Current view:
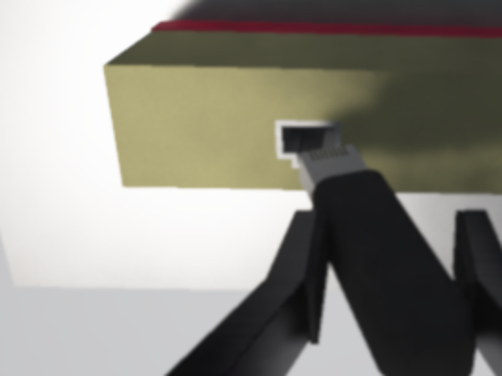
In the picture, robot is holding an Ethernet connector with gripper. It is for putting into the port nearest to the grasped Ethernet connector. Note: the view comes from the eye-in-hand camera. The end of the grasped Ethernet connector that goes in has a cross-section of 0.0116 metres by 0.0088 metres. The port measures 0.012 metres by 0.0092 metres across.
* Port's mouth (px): (308, 140)
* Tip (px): (325, 161)
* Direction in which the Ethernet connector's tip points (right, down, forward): [-0.36, -0.50, 0.79]
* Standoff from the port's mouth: 10.0 mm
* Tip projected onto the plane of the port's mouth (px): (329, 142)
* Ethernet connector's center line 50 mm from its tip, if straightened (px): (296, 314)
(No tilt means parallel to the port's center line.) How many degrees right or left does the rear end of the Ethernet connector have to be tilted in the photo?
22° left.
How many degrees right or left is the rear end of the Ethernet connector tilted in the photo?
22° right.
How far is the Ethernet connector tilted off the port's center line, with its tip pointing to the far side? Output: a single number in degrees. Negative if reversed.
-2
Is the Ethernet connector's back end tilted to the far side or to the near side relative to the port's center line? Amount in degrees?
Far side, 2°
